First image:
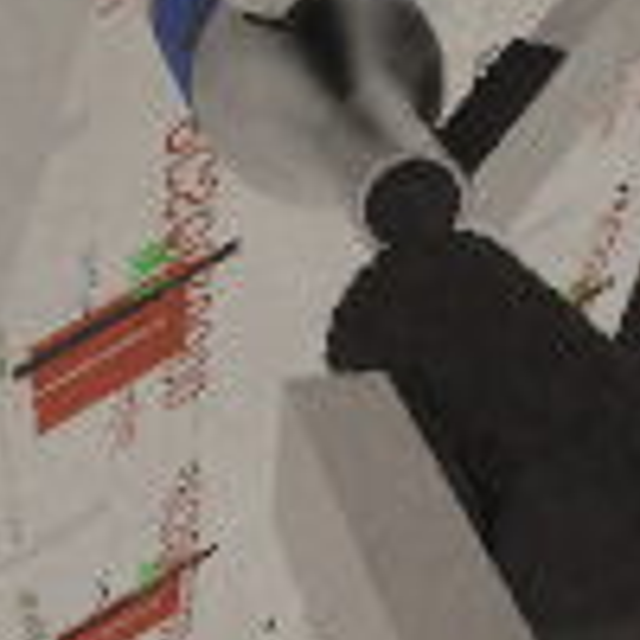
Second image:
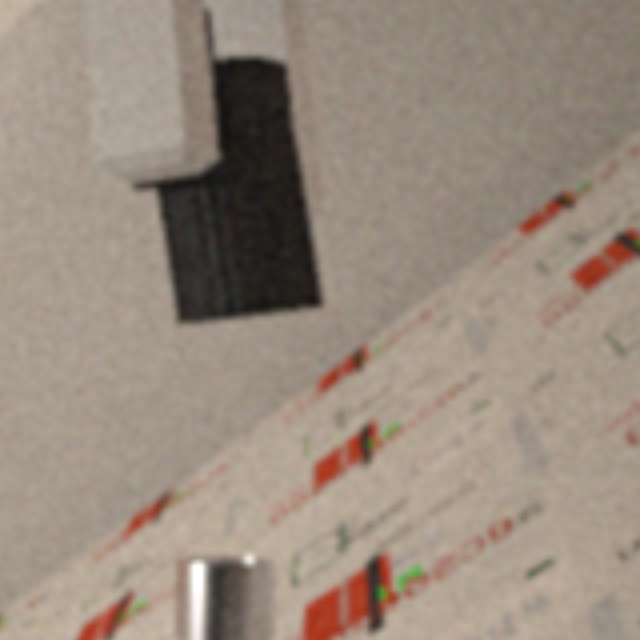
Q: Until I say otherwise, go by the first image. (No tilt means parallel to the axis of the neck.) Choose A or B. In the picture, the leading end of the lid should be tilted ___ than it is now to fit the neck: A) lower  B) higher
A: A
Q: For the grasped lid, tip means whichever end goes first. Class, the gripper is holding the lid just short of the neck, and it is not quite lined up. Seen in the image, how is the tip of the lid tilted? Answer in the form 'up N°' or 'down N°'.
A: up 2°
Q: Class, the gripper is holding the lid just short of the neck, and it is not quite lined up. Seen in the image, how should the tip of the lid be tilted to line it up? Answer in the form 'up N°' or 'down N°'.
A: down 2°
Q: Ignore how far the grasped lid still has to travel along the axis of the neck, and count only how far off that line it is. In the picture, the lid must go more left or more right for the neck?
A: More right
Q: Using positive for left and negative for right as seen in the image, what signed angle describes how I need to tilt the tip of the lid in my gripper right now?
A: -10°
